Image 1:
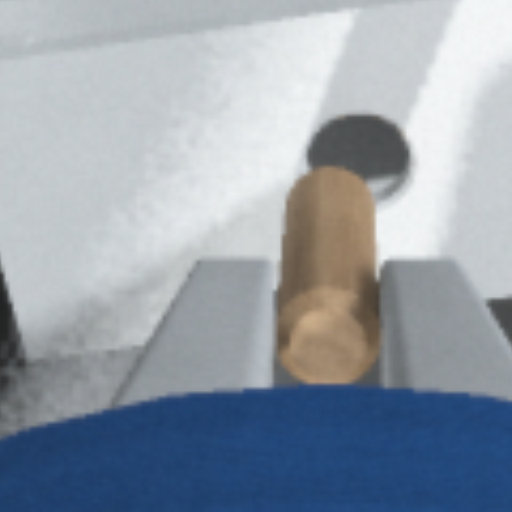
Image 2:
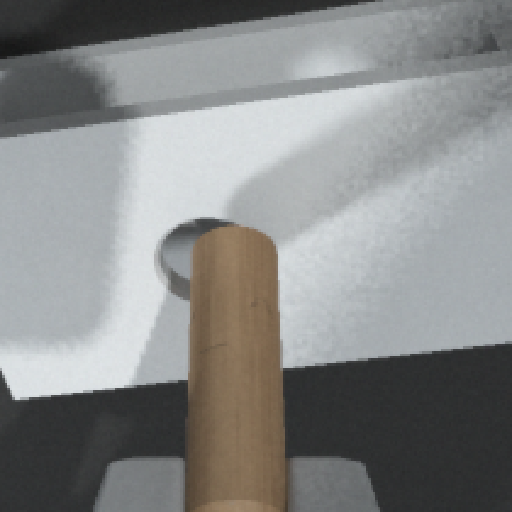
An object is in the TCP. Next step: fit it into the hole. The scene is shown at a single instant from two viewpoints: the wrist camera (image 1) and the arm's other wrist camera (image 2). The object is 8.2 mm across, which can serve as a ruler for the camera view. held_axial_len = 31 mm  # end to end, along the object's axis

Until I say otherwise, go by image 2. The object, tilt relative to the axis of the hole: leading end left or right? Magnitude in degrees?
1° left

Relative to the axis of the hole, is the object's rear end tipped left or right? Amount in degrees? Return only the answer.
1° right

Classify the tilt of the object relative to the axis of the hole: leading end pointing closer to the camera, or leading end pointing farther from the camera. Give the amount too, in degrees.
11° closer

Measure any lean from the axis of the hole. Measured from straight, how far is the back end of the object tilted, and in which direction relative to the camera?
11°, away from the camera

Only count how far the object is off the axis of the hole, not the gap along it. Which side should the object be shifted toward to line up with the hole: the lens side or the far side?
the far side

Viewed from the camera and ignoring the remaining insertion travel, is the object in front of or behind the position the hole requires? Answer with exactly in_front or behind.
in_front
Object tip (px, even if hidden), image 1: [330, 205]
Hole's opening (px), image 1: [358, 164]
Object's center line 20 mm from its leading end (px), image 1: [328, 288]
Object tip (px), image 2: [234, 246]
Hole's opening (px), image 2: [208, 262]
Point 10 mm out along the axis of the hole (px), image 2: [206, 328]
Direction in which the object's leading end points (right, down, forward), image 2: [-0.01, -0.81, 0.59]
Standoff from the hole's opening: 2 mm
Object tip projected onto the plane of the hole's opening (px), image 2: [234, 235]
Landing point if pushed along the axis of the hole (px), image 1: [330, 195]
